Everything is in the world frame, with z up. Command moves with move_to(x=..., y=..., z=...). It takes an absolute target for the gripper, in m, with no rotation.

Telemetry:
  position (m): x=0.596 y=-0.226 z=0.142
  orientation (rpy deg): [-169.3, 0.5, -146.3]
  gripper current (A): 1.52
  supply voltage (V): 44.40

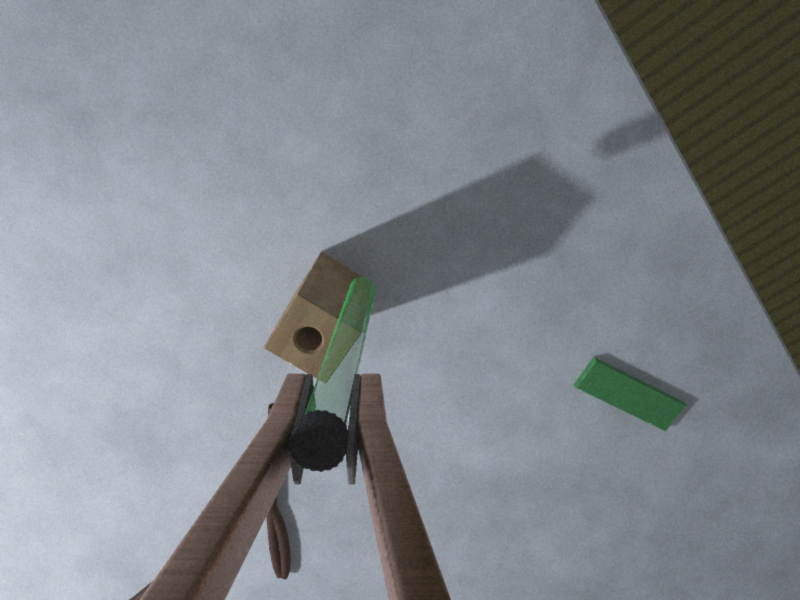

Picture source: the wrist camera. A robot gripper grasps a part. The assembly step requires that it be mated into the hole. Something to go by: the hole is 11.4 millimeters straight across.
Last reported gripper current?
1.52 A
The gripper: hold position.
move_to(x=0.596, y=-0.226, z=0.142)
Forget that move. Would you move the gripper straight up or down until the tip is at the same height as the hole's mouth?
move_to(x=0.596, y=-0.226, z=0.142)
